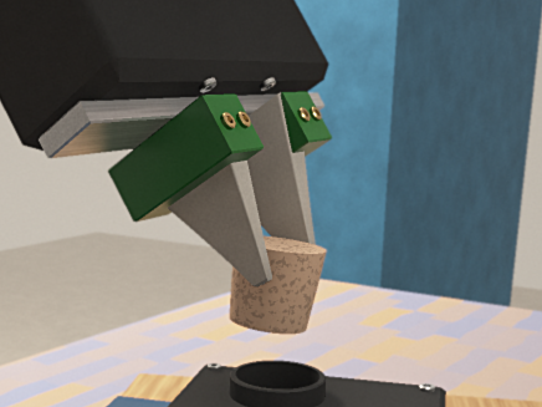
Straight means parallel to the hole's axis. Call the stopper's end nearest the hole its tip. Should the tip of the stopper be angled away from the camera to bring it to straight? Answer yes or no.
yes

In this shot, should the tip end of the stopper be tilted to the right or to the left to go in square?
It should be tilted to the right.

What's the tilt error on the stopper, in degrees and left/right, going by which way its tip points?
8° left

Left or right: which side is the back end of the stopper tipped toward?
Right

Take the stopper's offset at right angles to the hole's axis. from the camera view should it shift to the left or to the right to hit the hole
to the right
